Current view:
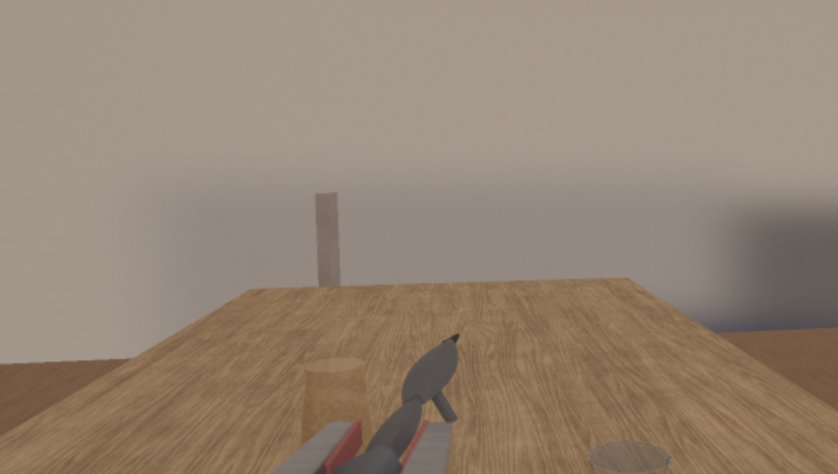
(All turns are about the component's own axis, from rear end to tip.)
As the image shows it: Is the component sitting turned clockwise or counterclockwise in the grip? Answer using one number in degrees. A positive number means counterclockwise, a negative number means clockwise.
28.2

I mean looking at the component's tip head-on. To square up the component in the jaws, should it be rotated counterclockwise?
Yes

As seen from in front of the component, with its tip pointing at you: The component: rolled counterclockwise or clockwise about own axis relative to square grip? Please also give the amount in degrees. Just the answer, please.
Clockwise, 28.2 deg
